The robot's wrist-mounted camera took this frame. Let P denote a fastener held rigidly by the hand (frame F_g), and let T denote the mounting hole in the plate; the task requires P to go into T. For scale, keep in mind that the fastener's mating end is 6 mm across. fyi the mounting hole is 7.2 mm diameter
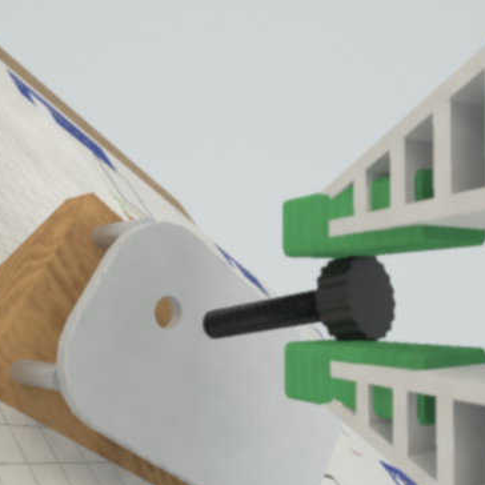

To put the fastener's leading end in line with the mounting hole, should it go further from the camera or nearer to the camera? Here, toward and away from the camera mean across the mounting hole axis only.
Nearer
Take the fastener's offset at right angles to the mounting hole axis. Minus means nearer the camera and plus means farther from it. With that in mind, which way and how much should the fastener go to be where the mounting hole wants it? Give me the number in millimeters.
-3.4 mm
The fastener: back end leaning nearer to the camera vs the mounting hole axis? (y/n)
No
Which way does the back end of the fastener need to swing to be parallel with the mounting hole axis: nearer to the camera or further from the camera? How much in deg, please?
Nearer, 1.9°
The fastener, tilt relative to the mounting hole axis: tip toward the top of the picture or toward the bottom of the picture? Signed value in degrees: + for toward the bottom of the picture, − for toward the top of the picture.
8.1
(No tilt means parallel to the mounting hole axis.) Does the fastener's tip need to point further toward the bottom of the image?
No
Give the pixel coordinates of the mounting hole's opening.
(168, 312)
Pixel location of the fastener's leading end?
(212, 324)
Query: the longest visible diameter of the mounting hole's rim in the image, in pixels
34 px
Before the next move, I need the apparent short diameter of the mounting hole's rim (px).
27 px
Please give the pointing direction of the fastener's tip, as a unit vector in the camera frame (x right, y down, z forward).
[-0.71, 0.14, 0.69]
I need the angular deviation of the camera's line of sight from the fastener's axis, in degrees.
43.9°
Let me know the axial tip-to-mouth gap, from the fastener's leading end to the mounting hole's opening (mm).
10.1 mm
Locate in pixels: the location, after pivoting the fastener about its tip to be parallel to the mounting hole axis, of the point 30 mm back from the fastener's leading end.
(331, 328)
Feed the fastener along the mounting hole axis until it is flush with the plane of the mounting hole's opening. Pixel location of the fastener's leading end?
(181, 324)
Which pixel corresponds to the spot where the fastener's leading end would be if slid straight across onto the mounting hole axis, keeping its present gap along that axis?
(199, 312)
